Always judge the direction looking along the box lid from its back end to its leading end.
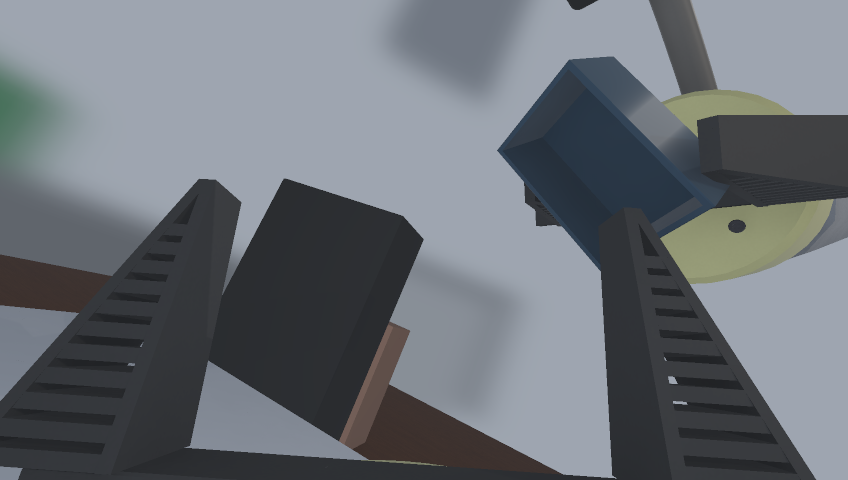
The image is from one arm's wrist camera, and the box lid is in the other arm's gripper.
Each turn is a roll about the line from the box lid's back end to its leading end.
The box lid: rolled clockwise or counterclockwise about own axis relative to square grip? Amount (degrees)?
clockwise, 29 degrees
